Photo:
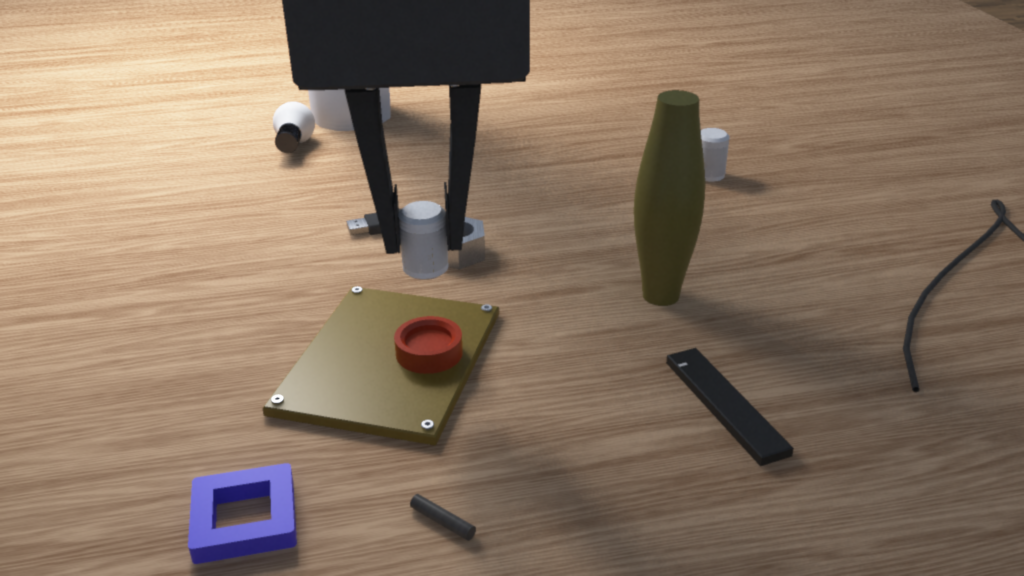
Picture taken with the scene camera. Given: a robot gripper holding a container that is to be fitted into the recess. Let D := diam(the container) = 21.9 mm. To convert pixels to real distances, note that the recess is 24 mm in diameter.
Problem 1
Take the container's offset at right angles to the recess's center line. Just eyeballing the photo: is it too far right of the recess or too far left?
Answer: It's too far right.

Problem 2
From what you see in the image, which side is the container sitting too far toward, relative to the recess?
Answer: The right
